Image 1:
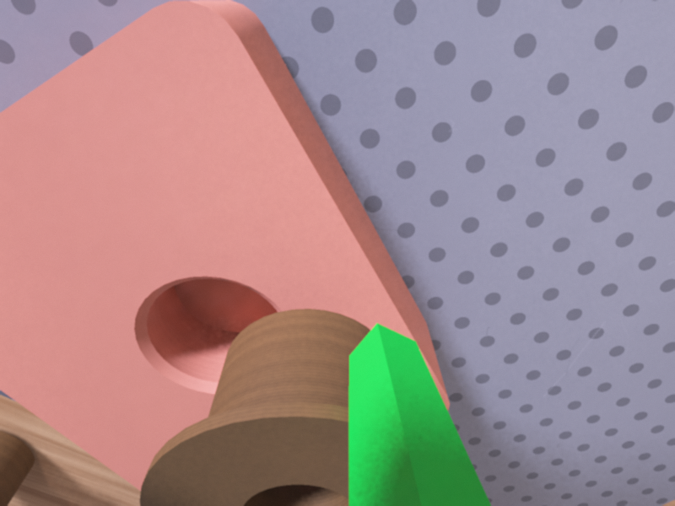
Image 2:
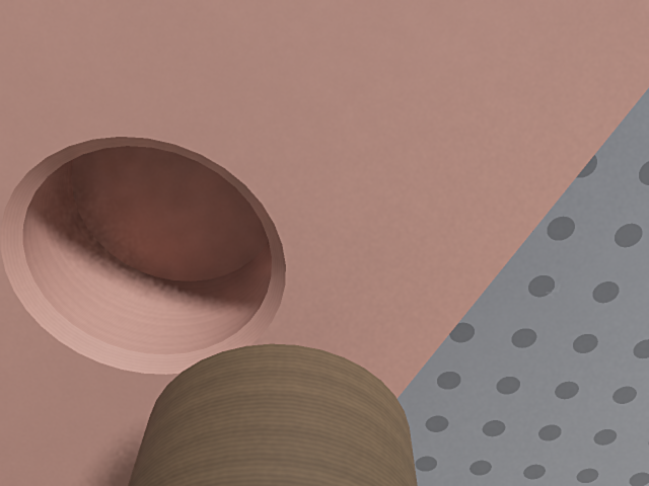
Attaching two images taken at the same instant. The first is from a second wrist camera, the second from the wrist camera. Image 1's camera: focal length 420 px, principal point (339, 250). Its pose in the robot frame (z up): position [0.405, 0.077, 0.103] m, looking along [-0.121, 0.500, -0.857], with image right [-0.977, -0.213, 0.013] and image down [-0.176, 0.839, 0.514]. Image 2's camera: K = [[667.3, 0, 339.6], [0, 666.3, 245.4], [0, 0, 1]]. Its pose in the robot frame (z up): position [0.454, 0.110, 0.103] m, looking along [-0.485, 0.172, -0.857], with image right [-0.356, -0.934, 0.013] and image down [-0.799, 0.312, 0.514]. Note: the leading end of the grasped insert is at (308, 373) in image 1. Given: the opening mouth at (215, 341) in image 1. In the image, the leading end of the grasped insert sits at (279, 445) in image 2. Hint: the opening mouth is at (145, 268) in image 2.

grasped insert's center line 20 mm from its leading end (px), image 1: (302, 473)
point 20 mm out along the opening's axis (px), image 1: (190, 413)
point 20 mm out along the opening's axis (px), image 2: (100, 371)
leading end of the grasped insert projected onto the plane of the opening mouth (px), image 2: (287, 358)
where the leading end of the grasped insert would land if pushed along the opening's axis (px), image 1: (312, 318)
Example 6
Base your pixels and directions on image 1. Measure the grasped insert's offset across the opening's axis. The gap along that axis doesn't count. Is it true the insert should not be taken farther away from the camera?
No
